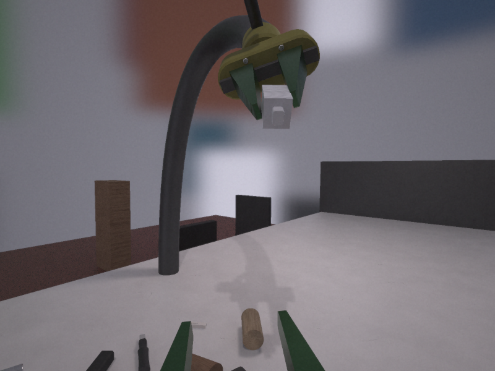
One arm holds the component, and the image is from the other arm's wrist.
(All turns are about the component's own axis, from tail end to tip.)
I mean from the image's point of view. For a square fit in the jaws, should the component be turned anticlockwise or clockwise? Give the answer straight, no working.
Anticlockwise

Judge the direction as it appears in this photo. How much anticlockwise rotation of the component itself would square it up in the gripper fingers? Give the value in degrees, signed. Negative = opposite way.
20
